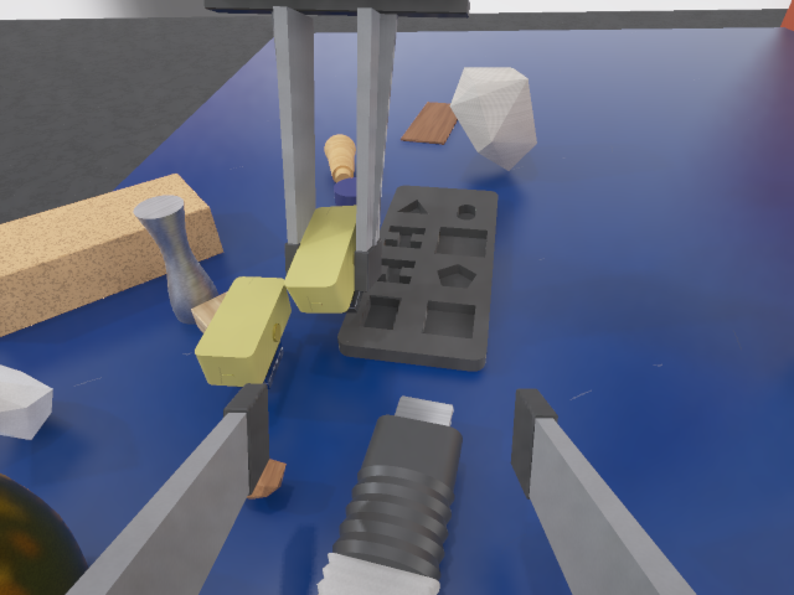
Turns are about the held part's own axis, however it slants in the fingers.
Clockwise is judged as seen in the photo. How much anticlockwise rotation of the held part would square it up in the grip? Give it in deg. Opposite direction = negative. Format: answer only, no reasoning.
-2
